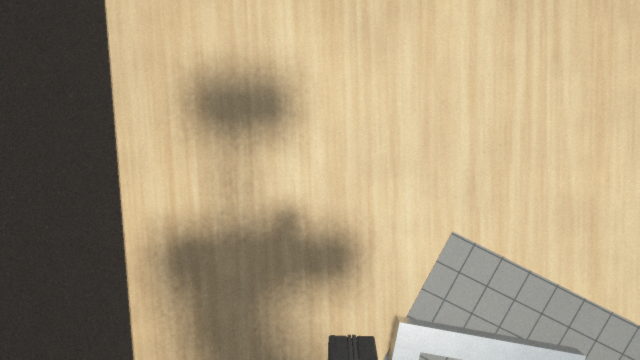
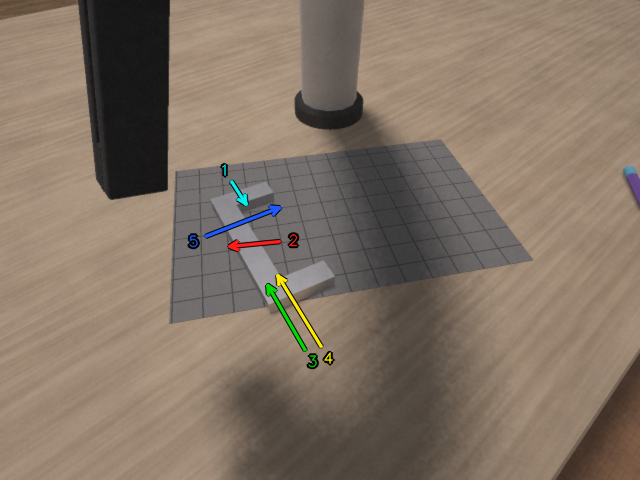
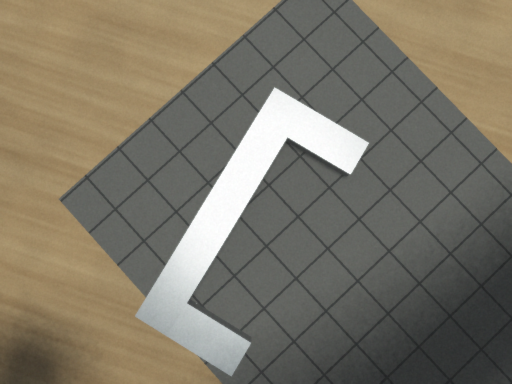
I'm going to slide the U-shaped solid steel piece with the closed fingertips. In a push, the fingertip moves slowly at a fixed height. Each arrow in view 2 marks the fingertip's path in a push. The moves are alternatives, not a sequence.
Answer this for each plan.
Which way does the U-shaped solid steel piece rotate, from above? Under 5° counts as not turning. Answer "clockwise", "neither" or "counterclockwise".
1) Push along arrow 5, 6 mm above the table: clockwise
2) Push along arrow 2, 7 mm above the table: clockwise
